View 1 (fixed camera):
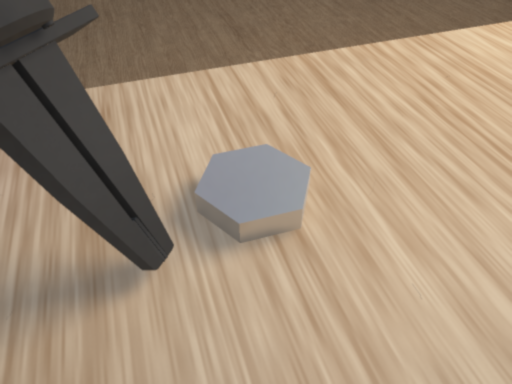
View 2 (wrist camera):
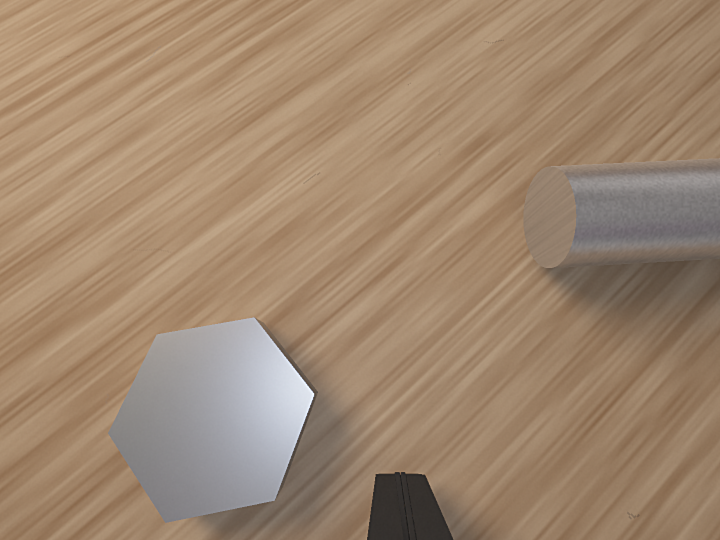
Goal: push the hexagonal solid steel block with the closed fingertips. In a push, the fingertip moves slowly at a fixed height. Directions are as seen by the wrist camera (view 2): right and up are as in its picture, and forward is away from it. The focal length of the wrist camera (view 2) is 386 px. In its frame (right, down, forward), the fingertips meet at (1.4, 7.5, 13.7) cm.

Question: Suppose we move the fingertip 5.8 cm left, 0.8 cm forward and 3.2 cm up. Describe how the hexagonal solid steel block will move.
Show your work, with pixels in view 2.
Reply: The push goes from (399, 482) to (242, 384).
In view 2, it goes mostly left.
The center of mass is at (220, 411).
The push's line passes above the center of mass.
Pushing left, above the center of mass, turns it counterclockwise.
Answer: It slides, and turns counterclockwise by about 15° (seen from above).
